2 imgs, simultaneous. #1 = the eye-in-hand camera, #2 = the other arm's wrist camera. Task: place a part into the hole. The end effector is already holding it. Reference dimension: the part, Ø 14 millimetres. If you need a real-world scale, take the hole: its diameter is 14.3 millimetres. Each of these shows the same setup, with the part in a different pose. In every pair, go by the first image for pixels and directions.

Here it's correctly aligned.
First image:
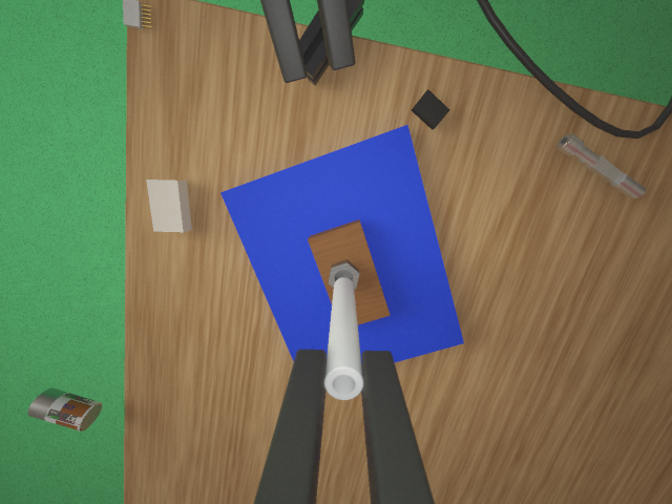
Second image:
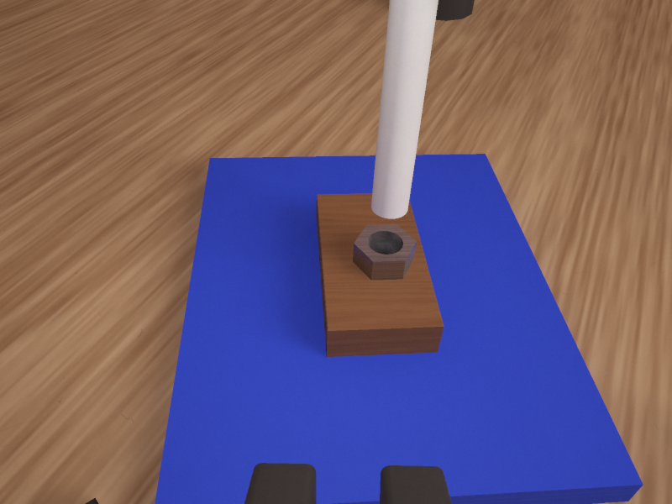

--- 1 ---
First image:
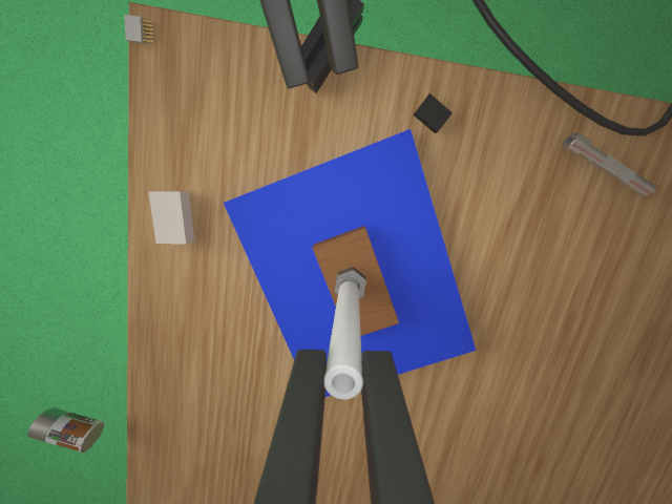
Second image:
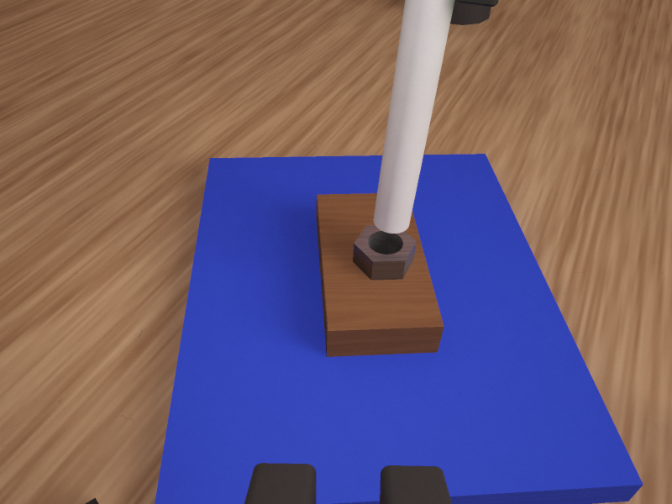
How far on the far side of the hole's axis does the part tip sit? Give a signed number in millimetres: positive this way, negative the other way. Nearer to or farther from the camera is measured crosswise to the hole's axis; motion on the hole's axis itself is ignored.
-1
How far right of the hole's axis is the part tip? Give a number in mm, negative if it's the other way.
-1
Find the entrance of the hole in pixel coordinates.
(350, 286)
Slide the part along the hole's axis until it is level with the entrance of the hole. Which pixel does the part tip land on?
(348, 285)
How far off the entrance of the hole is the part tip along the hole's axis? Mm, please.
12 mm

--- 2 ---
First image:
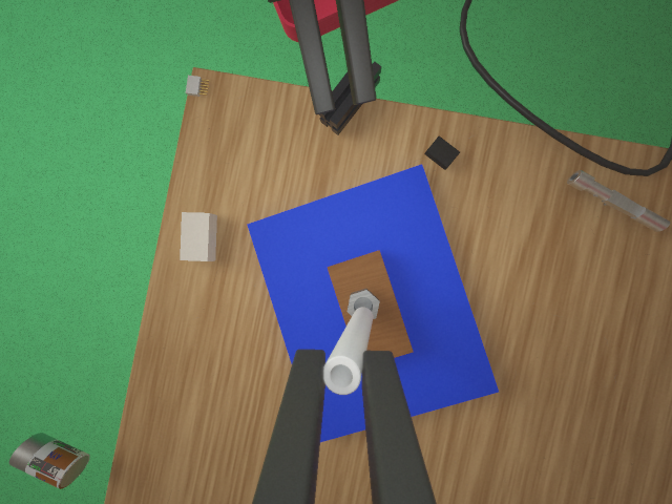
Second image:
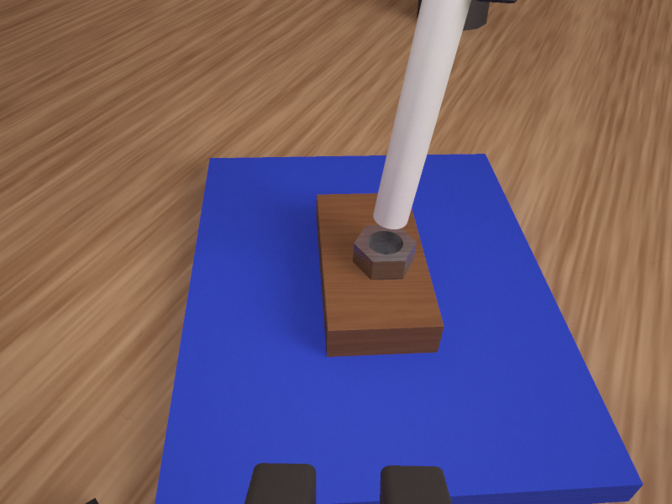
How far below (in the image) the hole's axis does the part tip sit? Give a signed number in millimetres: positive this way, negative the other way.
+6
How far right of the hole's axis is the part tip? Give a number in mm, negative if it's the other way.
0
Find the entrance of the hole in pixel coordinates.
(363, 306)
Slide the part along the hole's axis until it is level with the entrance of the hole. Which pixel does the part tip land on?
(362, 314)
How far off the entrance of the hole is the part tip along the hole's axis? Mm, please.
8 mm

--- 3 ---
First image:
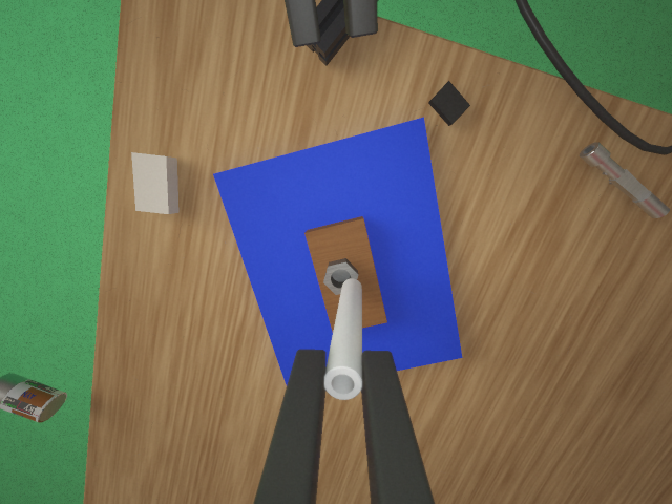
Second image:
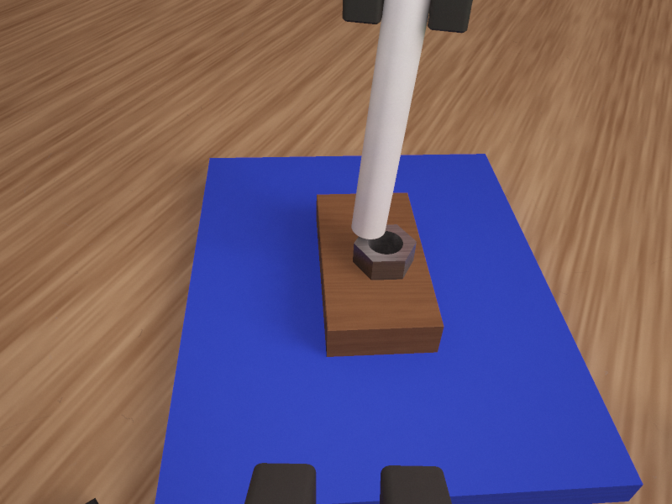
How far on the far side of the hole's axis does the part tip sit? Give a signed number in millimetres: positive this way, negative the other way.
+7
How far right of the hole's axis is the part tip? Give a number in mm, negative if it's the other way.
+8
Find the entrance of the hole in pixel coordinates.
(340, 278)
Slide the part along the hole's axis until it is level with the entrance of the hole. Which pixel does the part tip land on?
(351, 287)
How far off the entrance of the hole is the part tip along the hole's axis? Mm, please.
1 mm

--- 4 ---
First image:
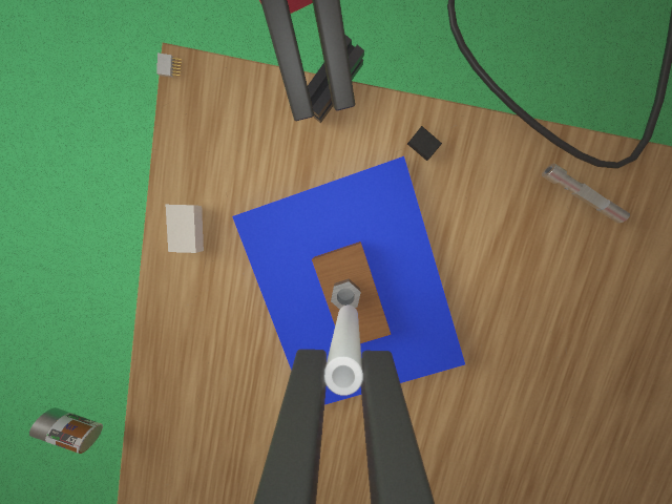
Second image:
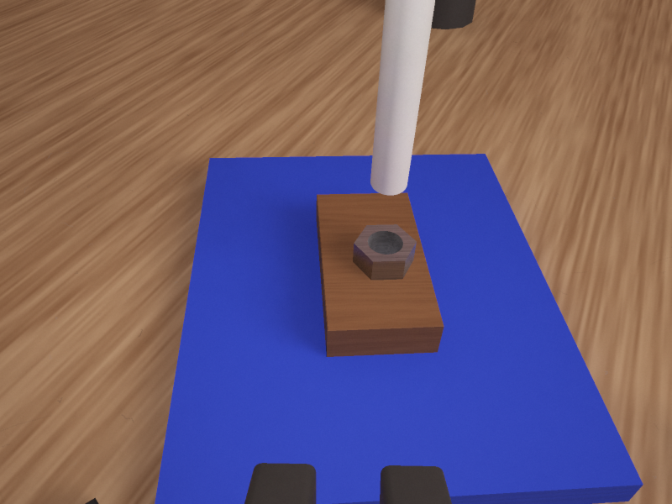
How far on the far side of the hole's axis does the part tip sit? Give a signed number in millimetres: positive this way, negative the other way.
+6
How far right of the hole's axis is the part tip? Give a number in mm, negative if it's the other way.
+2
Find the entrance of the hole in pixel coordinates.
(345, 296)
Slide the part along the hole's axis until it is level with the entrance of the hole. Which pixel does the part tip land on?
(348, 303)
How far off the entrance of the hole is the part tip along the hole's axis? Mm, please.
25 mm
